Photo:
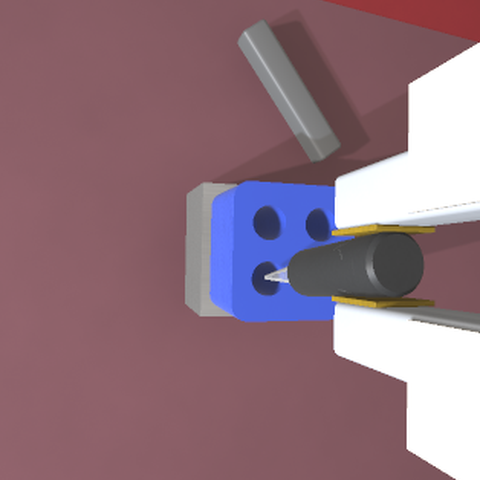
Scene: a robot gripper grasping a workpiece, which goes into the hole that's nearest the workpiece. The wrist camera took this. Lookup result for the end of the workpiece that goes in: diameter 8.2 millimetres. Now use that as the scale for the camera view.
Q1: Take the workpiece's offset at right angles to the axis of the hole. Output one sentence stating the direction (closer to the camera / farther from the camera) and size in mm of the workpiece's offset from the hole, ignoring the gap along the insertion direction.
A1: The workpiece is 3 mm closer to the camera.
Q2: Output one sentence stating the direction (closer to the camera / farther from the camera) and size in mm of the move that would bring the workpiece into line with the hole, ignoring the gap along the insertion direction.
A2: Move it 3 mm farther from the camera.
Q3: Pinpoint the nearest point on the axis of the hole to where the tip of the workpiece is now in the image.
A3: (272, 279)
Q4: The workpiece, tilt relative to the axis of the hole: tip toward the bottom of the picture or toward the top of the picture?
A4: Down
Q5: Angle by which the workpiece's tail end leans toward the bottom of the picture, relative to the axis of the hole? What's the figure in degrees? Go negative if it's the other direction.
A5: -6
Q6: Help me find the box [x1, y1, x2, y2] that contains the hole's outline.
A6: [251, 261, 284, 295]
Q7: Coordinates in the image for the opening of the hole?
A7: (268, 278)
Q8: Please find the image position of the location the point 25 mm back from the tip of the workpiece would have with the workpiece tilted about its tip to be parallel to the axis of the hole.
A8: (289, 282)
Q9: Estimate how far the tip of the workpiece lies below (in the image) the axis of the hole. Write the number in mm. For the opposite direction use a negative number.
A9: 0
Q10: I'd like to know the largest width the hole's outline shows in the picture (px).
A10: 35 px
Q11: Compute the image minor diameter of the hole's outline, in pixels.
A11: 33 px
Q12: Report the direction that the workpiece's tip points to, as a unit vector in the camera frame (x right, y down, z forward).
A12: [-0.29, 0.07, 0.96]
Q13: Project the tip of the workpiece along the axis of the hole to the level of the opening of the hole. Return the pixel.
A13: (262, 276)
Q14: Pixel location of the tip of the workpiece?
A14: (266, 277)
